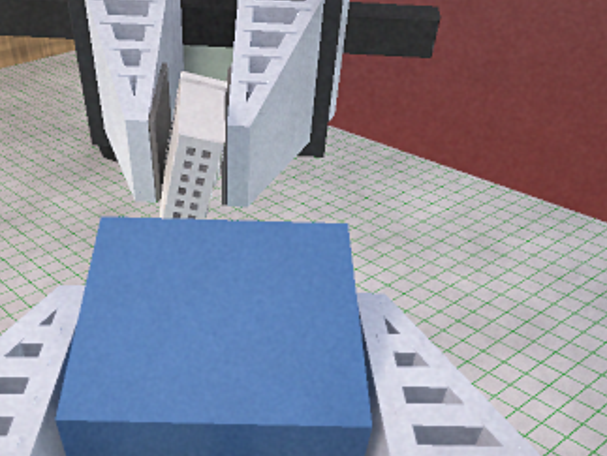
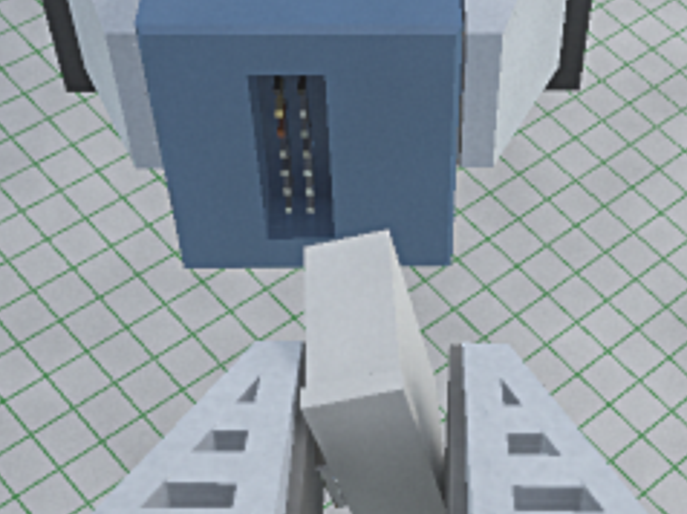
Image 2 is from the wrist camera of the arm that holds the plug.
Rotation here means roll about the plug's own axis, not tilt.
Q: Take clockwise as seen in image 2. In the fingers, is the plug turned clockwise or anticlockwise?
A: anticlockwise
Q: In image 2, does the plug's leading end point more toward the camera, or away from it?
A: away
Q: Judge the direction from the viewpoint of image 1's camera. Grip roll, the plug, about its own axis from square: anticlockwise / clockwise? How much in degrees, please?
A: clockwise, 13°
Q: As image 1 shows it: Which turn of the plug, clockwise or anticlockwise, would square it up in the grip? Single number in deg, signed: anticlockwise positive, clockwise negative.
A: +13
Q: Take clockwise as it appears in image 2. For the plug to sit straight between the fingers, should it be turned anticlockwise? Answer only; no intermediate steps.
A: no
